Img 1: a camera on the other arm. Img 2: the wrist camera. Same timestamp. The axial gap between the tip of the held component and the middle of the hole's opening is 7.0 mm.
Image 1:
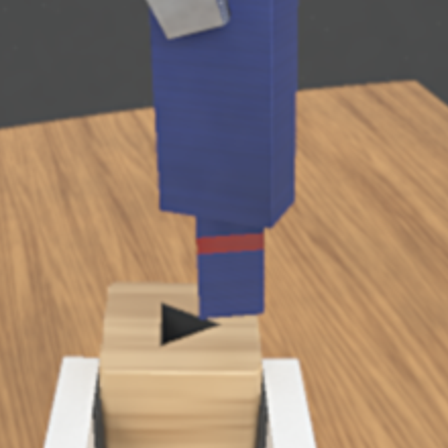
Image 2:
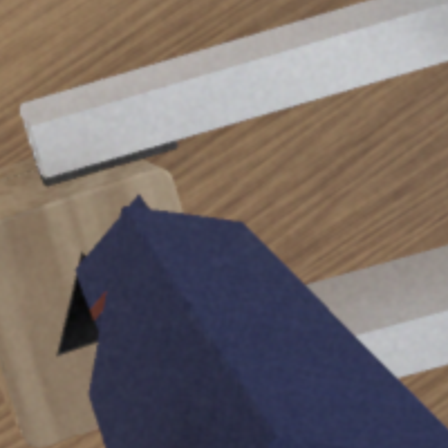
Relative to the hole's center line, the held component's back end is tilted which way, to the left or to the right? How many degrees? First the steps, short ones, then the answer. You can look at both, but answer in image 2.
Tip at x=128, y=247
30 mm back along its center line: x=192, y=358
If it were straight, that would be at x=230, y=328
The difference has a component of 36.0 px to the left
At about 11.47 px/mm, that's 36.0 / 11.47 = 3.1 mm
Its back end leans asin(3.1 / 30) = 6° that way, so its tip points to the right
Final answer: left, 6°
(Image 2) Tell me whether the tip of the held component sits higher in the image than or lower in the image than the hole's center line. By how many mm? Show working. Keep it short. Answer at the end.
Tip at x=128, y=247, hole at x=98, y=310
Gap along the axis ≈ 7.0 mm
Pushed straight in, it lands at x=111, y=234
Its miss has a component of 75.8 px toward the top of the picture
Scale that way ≈ 8.25 px/mm
Offset = 75.8 / 8.25 = 9.2 mm
Final answer: higher, 9.2 mm
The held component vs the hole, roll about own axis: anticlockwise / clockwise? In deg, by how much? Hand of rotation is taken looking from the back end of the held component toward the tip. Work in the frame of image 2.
clockwise, 25°
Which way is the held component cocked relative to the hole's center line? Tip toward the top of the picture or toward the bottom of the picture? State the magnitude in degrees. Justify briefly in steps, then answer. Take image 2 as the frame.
Tip at x=128, y=247
30 mm back along its center line: x=192, y=358
If it were straight, that would be at x=230, y=328
The difference has a component of 29.8 px toward the bottom of the picture
At about 11.55 px/mm, that's 29.8 / 11.55 = 2.6 mm
Its back end leans asin(2.6 / 30) = 5° that way, so its tip points toward the top of the picture
Final answer: up, 5°
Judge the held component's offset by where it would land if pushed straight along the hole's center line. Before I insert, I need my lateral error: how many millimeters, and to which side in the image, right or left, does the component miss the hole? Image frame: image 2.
1.4 mm, right
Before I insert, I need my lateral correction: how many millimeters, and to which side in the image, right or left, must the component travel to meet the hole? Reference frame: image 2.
1.4 mm, left
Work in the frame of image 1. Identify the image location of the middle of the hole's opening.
x=181, y=324
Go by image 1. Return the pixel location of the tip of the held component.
x=229, y=308
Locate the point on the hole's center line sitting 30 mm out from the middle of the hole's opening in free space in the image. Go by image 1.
x=182, y=179
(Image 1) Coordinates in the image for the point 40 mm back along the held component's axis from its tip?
x=225, y=83
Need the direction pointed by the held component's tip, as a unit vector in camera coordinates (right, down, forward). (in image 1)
[0.02, 0.86, 0.51]
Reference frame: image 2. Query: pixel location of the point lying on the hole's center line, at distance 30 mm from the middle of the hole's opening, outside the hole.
x=184, y=403
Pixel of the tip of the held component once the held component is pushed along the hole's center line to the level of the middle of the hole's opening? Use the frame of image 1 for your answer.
x=227, y=338
